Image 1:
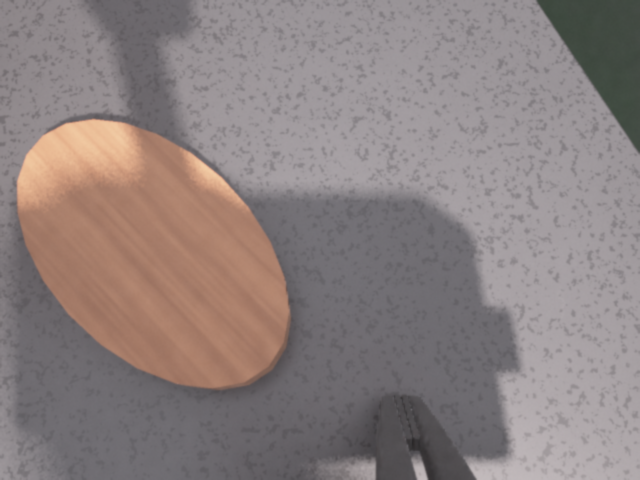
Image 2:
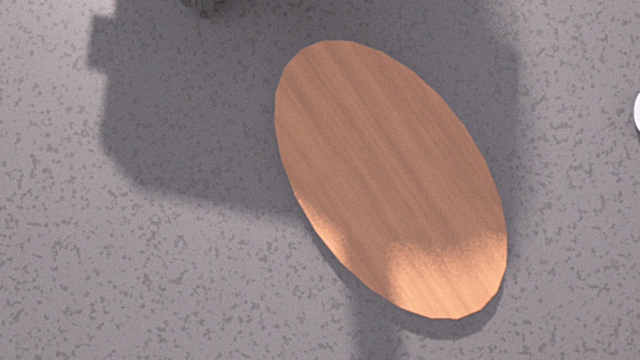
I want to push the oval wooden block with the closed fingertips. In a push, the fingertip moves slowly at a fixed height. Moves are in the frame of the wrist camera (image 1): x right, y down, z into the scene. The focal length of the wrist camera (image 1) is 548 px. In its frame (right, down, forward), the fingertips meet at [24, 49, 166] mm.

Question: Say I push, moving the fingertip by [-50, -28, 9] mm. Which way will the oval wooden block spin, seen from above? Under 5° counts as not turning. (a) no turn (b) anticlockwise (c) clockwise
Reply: a

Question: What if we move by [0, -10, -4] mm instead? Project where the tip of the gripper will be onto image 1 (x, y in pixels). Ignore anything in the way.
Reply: [402, 371]
